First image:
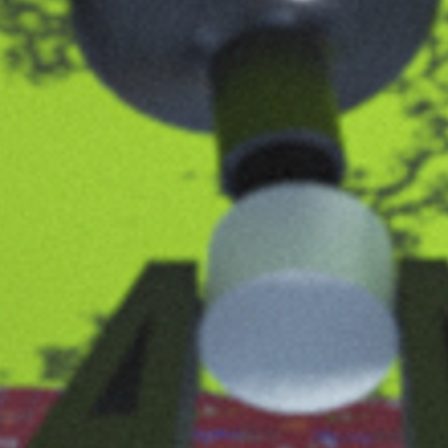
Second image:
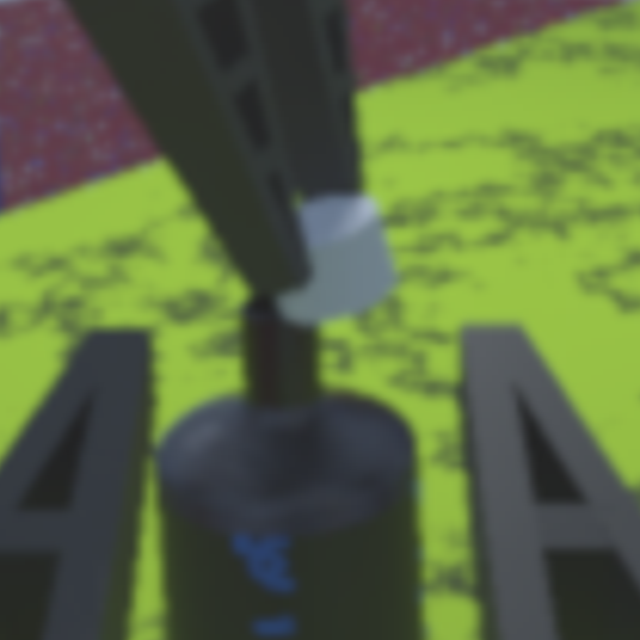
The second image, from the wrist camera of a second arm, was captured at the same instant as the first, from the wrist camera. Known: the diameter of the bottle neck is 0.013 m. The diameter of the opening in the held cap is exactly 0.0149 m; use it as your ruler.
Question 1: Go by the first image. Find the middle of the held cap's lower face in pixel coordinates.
[299, 253]

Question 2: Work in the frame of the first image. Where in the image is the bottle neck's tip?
[284, 176]

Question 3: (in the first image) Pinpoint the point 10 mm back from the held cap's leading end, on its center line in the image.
[298, 327]

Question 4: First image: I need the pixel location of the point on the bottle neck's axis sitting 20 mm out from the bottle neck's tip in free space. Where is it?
[310, 357]

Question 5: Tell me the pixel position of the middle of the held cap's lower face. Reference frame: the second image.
[339, 293]

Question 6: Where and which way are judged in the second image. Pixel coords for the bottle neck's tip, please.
[278, 303]

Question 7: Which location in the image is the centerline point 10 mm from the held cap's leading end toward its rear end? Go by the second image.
[321, 235]

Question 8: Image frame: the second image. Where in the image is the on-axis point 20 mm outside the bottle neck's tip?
[272, 180]

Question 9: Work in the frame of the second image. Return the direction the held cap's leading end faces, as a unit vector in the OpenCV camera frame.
[0.27, 0.94, 0.23]

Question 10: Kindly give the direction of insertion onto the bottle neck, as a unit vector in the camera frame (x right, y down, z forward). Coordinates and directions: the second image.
[0.04, 0.98, 0.19]

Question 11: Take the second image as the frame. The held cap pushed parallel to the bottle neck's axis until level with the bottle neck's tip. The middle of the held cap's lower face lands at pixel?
[339, 307]

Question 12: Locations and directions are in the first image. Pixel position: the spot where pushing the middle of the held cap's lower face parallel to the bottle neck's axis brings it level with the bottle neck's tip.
[296, 235]

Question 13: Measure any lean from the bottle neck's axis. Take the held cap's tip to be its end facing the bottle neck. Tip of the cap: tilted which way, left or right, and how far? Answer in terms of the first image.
7° to the right

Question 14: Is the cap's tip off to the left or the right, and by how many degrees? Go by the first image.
The right, 7°

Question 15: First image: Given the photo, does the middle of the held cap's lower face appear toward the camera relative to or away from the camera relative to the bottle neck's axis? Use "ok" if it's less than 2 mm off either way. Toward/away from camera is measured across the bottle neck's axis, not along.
Away

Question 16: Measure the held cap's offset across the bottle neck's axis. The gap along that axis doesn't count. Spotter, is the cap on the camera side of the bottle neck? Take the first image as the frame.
No

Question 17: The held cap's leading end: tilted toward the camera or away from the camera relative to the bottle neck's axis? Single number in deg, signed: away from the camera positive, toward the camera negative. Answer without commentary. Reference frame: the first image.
+12

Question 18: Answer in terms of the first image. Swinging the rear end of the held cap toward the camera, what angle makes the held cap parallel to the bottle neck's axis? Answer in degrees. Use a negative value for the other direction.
-12

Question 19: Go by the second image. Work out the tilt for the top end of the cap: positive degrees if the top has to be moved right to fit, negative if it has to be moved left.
+13°

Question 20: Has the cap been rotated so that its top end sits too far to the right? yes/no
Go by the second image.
no
